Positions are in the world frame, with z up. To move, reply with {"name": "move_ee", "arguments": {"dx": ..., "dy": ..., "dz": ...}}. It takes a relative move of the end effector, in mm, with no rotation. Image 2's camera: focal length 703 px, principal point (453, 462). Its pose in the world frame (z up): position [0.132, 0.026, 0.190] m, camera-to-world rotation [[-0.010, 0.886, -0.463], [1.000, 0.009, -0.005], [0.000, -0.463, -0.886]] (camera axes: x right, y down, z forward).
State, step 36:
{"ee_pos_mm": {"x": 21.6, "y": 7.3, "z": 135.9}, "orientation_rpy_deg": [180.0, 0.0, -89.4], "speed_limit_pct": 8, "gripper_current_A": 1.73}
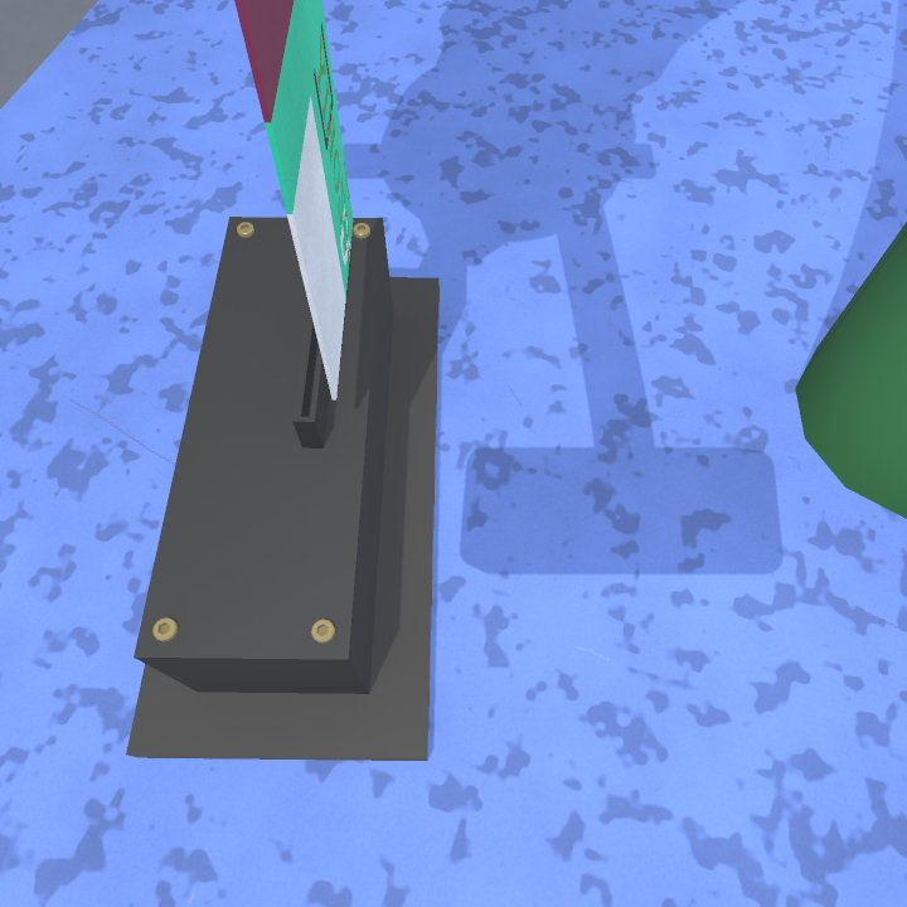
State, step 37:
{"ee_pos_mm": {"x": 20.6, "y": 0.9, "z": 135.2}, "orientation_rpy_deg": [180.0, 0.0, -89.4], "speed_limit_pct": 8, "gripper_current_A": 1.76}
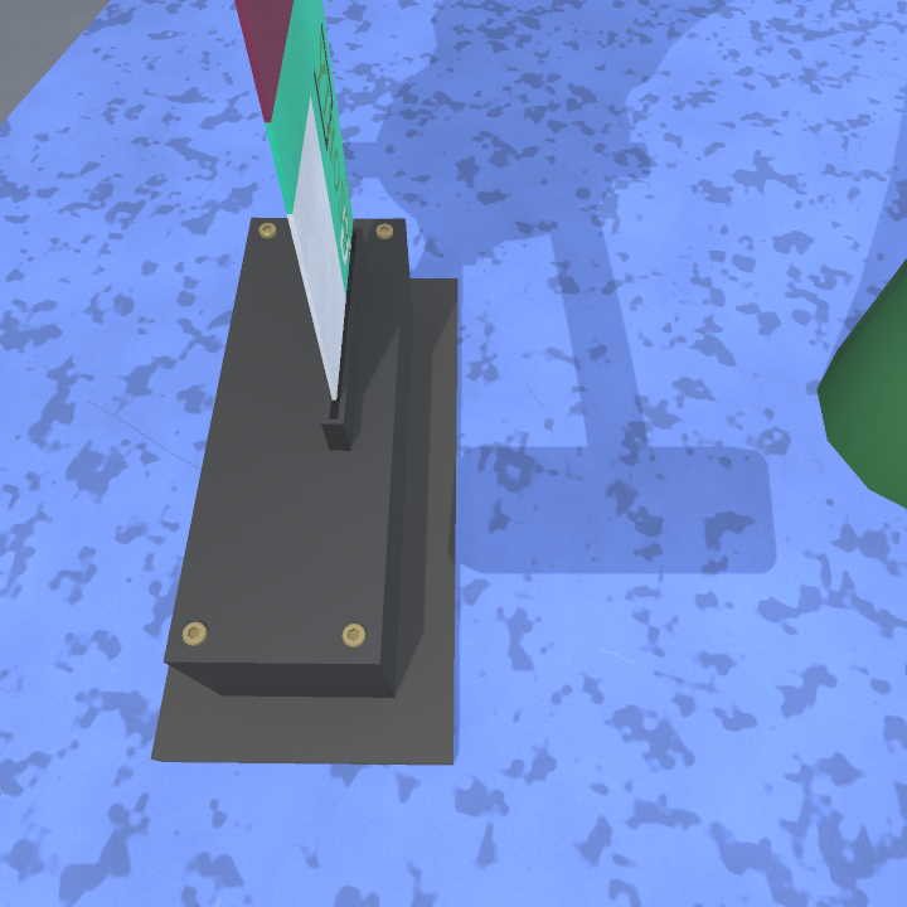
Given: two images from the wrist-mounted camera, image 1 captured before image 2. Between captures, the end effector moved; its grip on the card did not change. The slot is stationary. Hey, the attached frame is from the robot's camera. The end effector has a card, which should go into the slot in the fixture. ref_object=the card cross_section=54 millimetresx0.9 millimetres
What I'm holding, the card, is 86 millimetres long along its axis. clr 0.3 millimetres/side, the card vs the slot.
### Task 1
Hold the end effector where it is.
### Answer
{"name": "move_ee", "arguments": {"dx": 0.0, "dy": 0.0, "dz": 0.0}}
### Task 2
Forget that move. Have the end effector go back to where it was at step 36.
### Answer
{"name": "move_ee", "arguments": {"dx": 1.0, "dy": 6.4, "dz": 0.7}}
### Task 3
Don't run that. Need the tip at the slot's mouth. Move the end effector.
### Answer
{"name": "move_ee", "arguments": {"dx": 2.8, "dy": -0.1, "dz": -1.6}}
